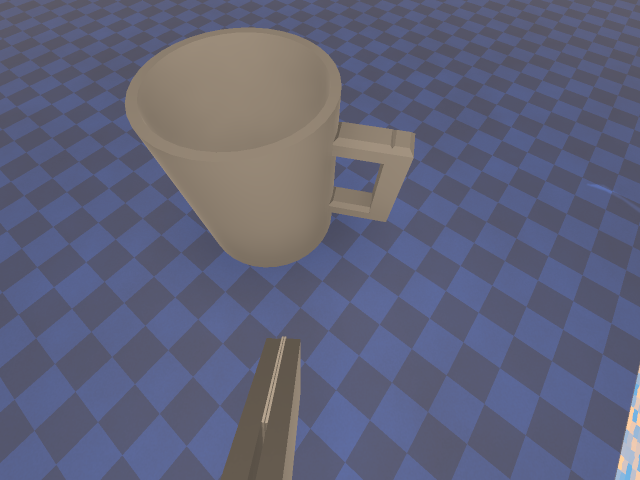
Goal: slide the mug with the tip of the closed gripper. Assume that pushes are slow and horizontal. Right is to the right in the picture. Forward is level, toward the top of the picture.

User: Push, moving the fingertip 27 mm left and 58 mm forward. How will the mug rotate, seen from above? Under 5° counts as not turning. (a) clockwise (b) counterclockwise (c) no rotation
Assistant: a
